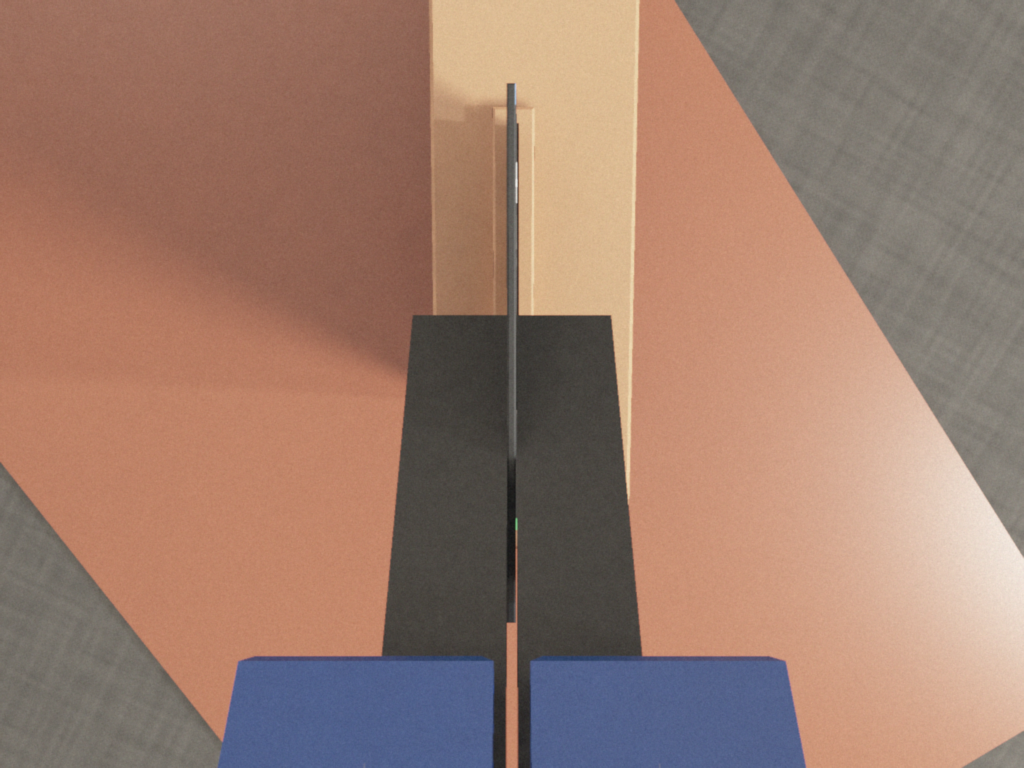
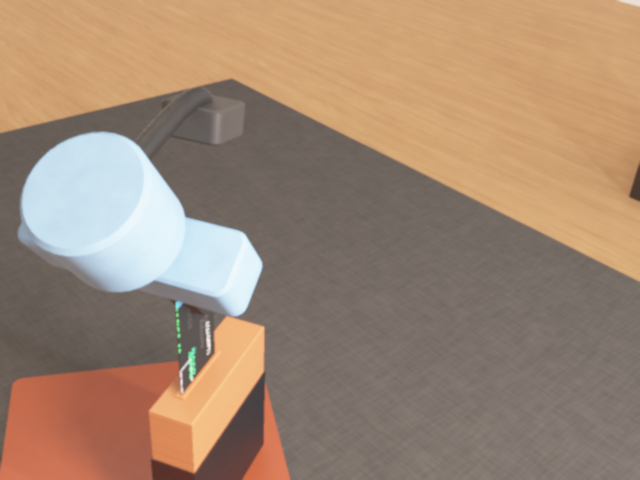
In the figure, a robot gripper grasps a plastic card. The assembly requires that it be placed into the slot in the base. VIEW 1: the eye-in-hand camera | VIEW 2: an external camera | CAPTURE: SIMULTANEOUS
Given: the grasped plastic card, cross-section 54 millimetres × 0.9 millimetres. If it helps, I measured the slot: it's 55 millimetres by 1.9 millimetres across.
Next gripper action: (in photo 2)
It's lined up and straight, so guide it straight in.
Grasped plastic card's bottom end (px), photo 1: [514, 283]
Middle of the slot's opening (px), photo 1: [513, 282]
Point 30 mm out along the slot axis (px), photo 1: [513, 300]
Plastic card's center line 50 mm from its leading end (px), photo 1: [513, 319]
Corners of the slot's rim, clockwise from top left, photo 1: [508, 125], [519, 125], [518, 432], [508, 432]
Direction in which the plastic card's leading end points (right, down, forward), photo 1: [0.01, -0.18, 0.98]
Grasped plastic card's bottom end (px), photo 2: [198, 372]
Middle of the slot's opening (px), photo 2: [198, 372]
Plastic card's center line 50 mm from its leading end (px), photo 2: [196, 321]
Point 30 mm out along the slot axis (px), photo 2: [197, 342]
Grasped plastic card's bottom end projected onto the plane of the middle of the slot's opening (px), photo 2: [198, 372]
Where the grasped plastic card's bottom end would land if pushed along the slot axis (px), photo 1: [514, 283]
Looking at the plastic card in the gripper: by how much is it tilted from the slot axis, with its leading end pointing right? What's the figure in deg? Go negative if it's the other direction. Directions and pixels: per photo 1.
0.3
